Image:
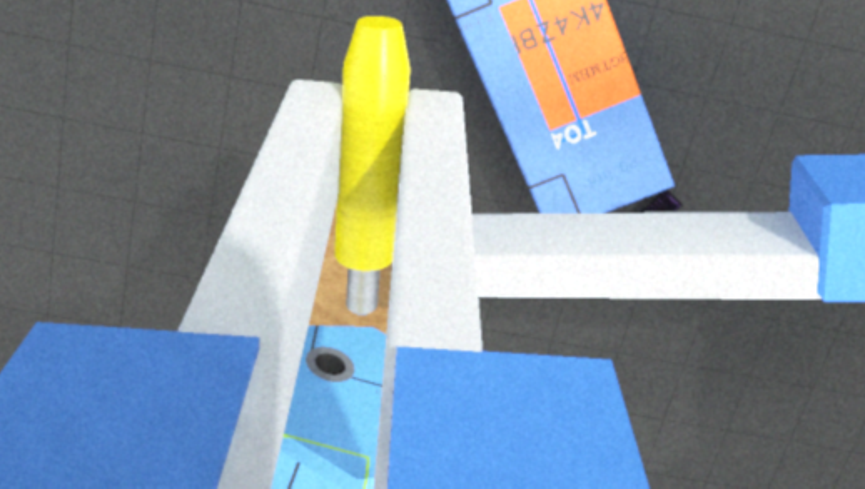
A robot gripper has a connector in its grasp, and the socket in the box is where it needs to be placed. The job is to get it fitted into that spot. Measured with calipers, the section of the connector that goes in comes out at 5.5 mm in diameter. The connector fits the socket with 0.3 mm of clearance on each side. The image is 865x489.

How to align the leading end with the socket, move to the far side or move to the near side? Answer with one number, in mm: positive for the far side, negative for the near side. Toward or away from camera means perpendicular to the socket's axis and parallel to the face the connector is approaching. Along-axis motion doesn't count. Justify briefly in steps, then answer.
Leading end at (361, 307), socket at (330, 364)
Gap along the axis ≈ 20.4 mm
Pushed straight in, it lands at (326, 399)
Its miss has a component of 34.2 px to the near side
Scale that way ≈ 3.58 px/mm
Offset = 34.2 / 3.58 = 9.6 mm
Answer: 9.6
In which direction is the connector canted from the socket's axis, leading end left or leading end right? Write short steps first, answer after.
Leading end at (361, 307)
50 mm back along its center line: (379, 33)
If it were straight, that would be at (460, 46)
The difference has a component of 80.4 px left
At about 6.53 px/mm, that's 80.4 / 6.53 = 12.3 mm
Its back end leans asin(12.3 / 50) = 14° that way, so its leading end points right
Answer: right
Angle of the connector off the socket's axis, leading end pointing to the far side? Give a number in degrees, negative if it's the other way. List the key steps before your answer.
If it were straight, the connector would be seen about 57° from end-on
It's seen about 53° from end-on
Its back end leans 57 - 53 = 4° to the near side, so its leading end points to the far side
Answer: 4
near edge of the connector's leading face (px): (359, 314)
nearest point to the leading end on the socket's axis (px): (363, 276)
